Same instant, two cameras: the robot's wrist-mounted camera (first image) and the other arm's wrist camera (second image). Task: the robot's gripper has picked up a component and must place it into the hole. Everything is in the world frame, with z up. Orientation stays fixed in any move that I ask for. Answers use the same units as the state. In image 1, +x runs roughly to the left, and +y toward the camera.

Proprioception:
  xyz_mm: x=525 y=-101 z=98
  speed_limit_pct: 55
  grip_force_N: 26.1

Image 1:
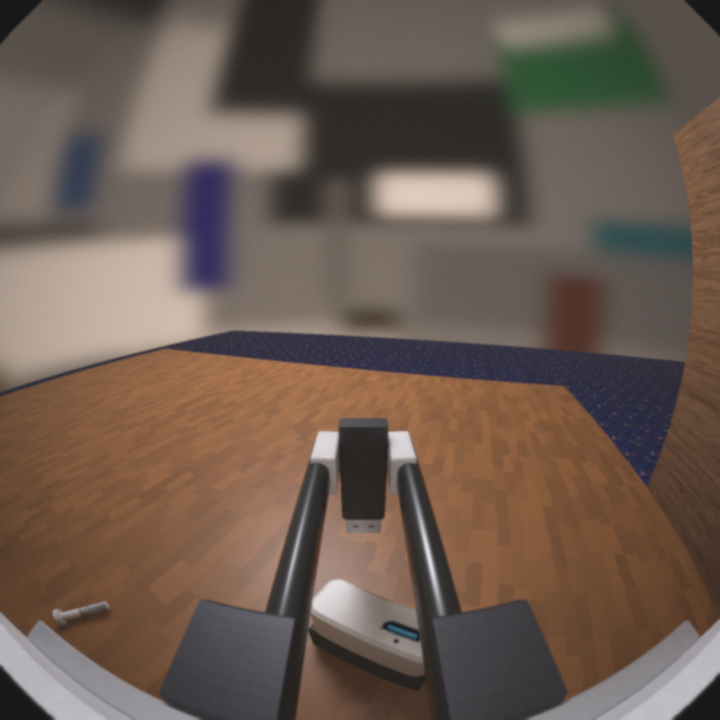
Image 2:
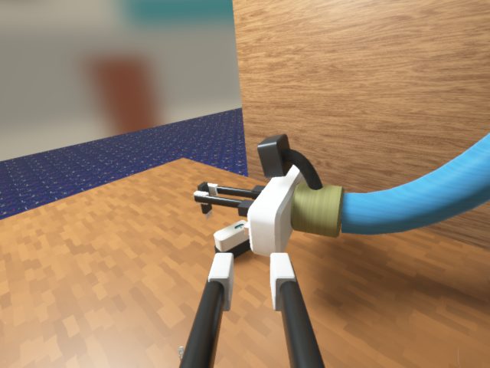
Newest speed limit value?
55%
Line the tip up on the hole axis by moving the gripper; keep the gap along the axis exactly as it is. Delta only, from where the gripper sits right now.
x=-16 y=38 z=0
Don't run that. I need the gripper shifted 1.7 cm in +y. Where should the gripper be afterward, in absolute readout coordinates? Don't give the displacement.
x=525 y=-84 z=98
